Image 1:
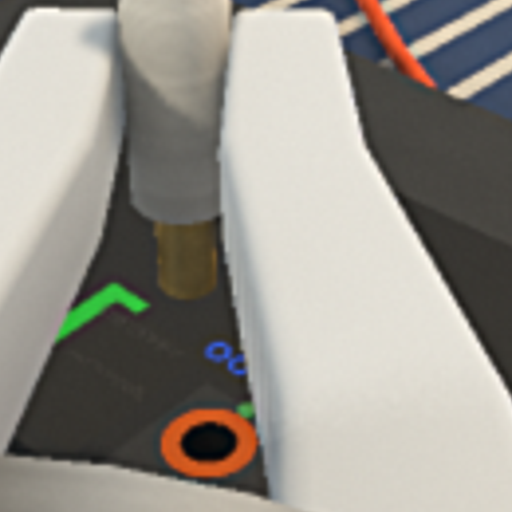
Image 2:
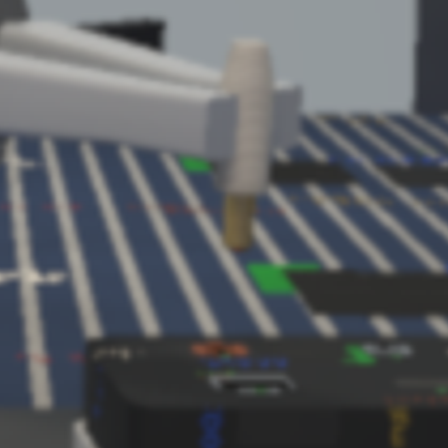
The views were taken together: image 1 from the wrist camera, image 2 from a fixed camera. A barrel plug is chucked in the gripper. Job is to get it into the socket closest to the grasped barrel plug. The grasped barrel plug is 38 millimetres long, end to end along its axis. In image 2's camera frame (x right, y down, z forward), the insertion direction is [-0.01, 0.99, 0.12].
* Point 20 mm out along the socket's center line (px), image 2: (222, 242)
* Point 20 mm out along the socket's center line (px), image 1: (196, 298)
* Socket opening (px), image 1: (209, 442)
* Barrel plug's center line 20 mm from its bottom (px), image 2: (244, 140)
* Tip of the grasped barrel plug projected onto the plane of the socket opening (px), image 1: (201, 424)
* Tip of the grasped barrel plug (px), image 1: (188, 288)
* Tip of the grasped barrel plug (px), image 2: (237, 248)
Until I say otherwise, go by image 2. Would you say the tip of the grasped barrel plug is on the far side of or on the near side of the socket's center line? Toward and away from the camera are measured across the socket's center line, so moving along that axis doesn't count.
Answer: Near side
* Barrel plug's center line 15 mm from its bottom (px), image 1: (181, 158)
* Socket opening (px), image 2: (219, 350)
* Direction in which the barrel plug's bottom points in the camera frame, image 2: [-0.03, 0.98, 0.17]
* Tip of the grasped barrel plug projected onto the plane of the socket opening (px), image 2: (234, 351)
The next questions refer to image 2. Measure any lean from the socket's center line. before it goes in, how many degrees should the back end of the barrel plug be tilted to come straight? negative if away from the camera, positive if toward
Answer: -3°
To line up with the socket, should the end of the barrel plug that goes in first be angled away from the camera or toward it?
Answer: toward
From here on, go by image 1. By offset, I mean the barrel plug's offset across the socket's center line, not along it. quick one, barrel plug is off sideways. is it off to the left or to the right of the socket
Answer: to the left
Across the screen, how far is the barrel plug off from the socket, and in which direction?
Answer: 1 mm to the left
